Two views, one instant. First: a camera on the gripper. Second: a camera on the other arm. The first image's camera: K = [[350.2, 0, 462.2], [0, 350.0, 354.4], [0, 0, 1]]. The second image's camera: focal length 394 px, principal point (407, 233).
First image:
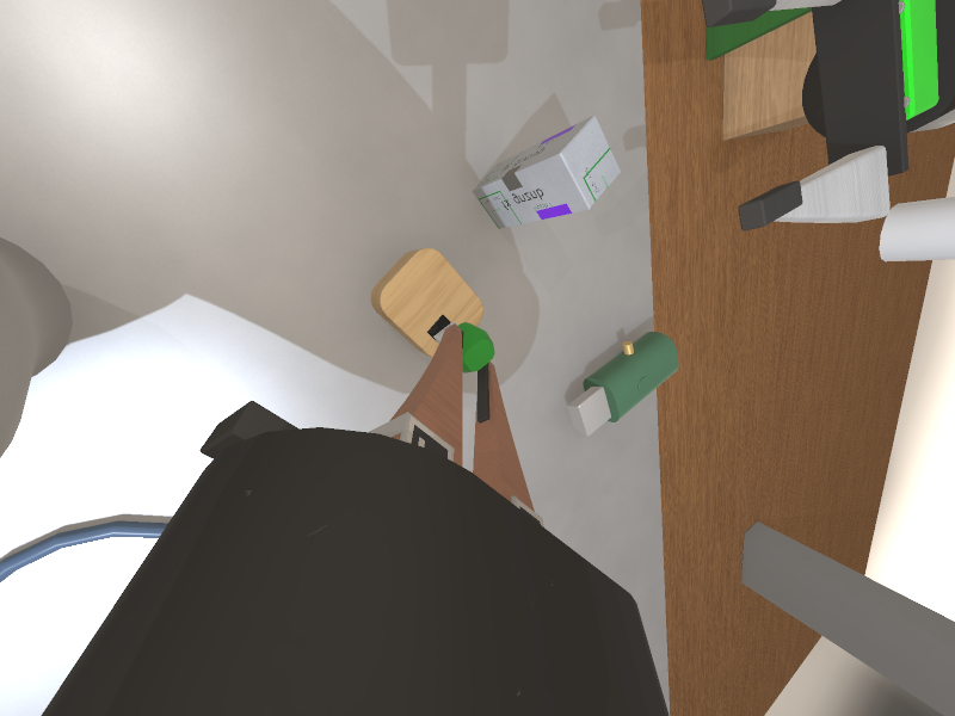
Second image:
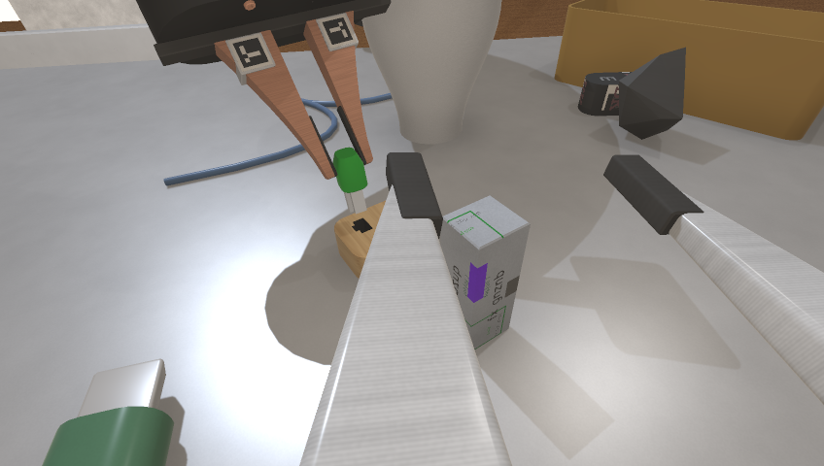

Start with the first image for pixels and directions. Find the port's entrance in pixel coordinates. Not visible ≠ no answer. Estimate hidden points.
(439, 327)

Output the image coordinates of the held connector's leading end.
(446, 334)

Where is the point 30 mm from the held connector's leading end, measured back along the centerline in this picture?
(475, 352)

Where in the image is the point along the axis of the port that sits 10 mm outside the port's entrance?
(448, 330)

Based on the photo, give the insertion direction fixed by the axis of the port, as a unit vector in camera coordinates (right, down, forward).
[-0.46, -0.19, 0.87]

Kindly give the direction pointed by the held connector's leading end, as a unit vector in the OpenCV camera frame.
[-0.41, -0.29, 0.86]

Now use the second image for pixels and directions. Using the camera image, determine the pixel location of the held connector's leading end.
(358, 207)

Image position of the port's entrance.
(362, 225)

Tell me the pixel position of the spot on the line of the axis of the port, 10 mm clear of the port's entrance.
(360, 211)

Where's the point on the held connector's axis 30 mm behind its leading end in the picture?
(346, 159)

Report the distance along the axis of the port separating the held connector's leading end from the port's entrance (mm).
11.5 mm

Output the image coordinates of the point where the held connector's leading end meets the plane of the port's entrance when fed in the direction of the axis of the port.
(360, 223)

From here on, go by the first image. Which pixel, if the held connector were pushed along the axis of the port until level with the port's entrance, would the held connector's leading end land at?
(436, 331)

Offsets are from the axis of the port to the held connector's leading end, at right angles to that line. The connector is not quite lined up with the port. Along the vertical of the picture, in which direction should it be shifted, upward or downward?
Upward

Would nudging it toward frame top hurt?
No

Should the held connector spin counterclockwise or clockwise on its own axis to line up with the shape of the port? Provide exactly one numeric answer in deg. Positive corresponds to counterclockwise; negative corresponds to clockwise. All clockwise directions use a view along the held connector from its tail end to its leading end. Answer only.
+10

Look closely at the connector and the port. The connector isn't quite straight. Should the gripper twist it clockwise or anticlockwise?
anticlockwise

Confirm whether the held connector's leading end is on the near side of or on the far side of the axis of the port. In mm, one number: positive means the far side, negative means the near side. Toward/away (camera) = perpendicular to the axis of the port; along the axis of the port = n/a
-0.9

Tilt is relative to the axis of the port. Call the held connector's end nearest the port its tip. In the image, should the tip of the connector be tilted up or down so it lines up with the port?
down

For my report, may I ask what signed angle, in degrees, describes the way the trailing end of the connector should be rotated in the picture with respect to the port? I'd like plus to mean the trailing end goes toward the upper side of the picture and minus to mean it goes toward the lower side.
+6°

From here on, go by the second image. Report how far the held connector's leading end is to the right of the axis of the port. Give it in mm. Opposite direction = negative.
-0.8

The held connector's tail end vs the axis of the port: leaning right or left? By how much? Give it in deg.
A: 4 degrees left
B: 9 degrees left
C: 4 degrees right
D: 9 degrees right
A

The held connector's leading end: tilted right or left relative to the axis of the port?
Right
